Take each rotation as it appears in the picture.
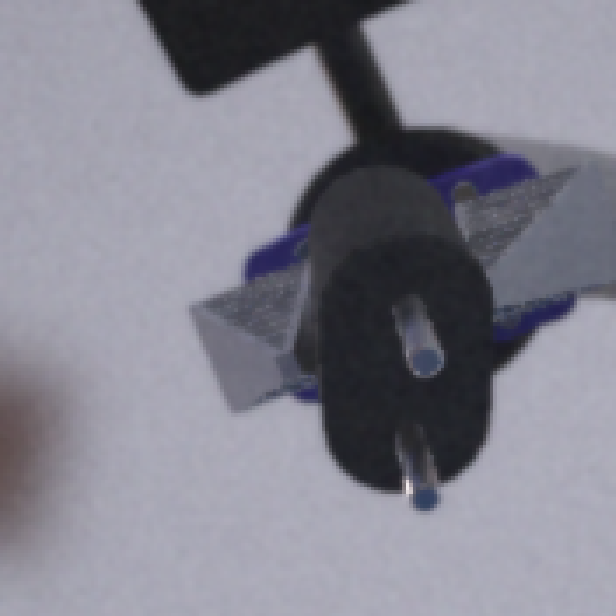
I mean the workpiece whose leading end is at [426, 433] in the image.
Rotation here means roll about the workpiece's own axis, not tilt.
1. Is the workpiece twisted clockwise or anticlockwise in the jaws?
Clockwise
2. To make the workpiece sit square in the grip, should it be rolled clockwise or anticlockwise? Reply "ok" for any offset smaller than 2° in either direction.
Anticlockwise
